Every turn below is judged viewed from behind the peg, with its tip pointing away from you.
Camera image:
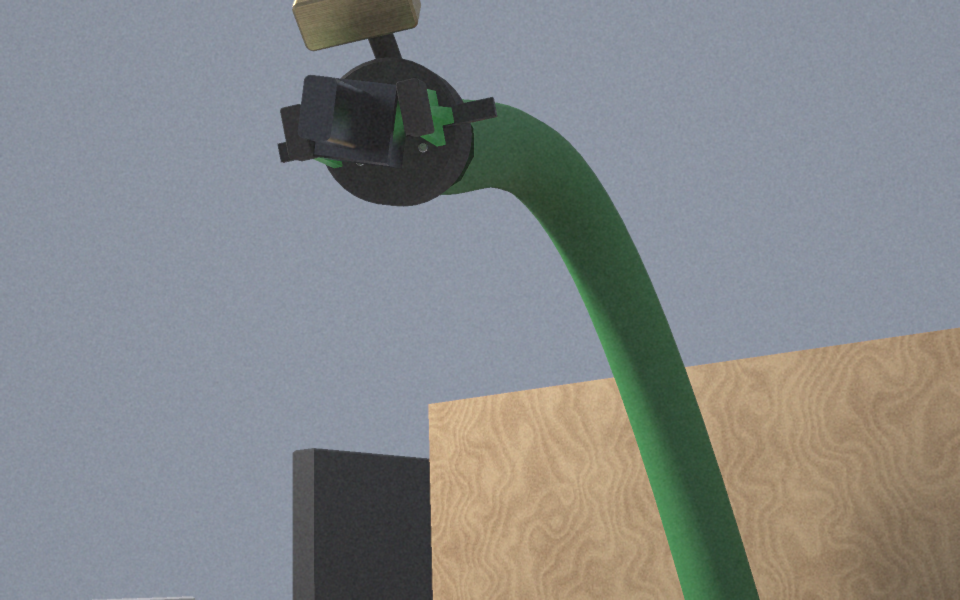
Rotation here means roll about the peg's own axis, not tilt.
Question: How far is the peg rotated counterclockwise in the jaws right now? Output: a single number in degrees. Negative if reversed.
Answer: +19

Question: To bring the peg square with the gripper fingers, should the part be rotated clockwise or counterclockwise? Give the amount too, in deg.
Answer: 19° clockwise
